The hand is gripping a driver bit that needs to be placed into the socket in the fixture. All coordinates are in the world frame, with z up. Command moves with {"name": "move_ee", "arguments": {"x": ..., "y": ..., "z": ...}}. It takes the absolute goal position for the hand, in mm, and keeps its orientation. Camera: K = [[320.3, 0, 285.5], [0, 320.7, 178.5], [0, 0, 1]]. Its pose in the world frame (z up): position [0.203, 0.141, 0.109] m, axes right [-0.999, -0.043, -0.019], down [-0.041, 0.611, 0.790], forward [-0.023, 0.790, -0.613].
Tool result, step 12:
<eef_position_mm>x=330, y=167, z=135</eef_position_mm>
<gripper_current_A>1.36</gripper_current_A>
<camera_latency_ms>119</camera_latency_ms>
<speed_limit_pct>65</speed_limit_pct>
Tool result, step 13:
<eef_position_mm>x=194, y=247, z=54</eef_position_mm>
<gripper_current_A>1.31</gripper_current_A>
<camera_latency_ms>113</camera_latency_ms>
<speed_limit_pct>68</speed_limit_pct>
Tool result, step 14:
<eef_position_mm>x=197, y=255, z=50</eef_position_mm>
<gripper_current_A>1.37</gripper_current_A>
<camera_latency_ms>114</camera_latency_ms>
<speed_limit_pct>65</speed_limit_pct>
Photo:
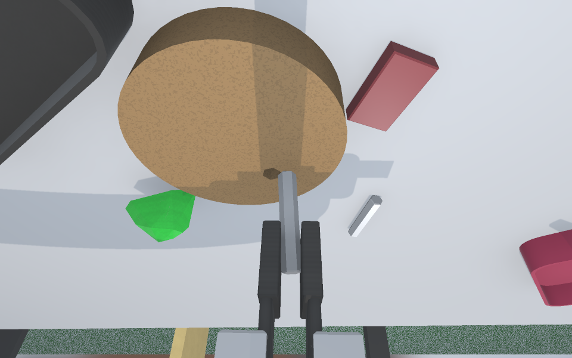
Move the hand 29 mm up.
{"name": "move_ee", "arguments": {"x": 197, "y": 255, "z": 79}}
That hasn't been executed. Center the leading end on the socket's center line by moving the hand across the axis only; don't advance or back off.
{"name": "move_ee", "arguments": {"x": 204, "y": 260, "z": 50}}
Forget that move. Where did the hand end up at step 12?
x=330, y=167, z=135
